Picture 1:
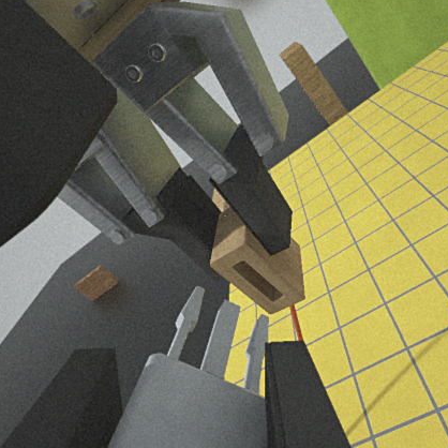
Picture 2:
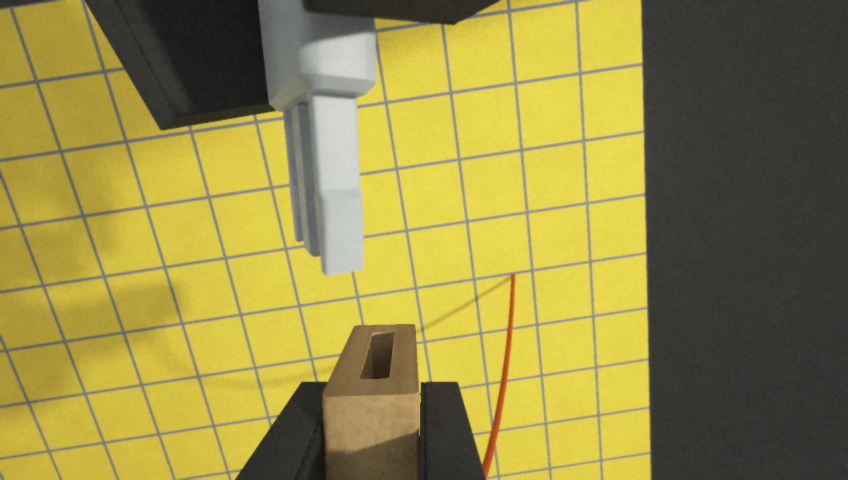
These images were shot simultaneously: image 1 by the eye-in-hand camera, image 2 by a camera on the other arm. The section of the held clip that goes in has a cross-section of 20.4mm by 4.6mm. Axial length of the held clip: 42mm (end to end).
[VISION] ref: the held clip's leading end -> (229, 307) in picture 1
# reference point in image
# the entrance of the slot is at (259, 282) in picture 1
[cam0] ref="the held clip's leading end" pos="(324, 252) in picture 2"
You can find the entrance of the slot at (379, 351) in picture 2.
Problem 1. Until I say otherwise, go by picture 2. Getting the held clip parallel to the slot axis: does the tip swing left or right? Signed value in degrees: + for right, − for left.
-1
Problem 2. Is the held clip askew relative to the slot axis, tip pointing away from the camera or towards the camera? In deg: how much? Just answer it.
Away, 10°
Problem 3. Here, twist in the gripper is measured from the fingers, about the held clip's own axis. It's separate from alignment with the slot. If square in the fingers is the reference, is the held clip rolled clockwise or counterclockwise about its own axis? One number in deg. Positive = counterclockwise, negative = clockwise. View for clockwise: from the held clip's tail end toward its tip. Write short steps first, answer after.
Across its tip, its midline runs from (307, 254) to (341, 249)
Square in the fingers, that would run from (310, 256) to (337, 248)
So it's rolled about 23° clockwise
Answer: -23
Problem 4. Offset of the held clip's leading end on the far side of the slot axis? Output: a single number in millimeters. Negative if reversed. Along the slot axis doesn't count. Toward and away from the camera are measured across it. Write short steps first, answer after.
Picture 2: tip at (324, 252), slot at (379, 351)
Picture 1: tip at (229, 307), slot at (259, 282)
Let g be the gap along the axis, d the offset away from picture 2's camera, and s the offset to the right in picture 2
s ≈ -8.2 mm
In picture 2 it looks 13.4 mm out along the axis: 0.92 g + 0.4 d + 0.03 s = 13.4
In picture 1 it looks -6.7 mm across the axis (right is positive): 0.76 d - 0.65 s = -6.7
Solving: g = 21.7 mm, d = -15.8 mm
Answer: -15.8
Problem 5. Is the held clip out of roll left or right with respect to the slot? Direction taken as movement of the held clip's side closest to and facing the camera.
Right
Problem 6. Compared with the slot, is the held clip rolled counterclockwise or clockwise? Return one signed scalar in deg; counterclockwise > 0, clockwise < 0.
+28
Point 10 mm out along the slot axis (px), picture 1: (258, 309)
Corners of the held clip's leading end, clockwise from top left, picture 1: (196, 285), (269, 316), (261, 328), (190, 298)
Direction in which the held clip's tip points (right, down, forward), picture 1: [0.16, -0.46, 0.87]
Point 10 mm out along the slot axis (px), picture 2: (378, 301)
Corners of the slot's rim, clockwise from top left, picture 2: (372, 332), (394, 331), (389, 378), (358, 379)
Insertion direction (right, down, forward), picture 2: [0.01, 1.00, 0.09]
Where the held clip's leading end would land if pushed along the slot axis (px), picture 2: (330, 403)
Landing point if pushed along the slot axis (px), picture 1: (236, 242)
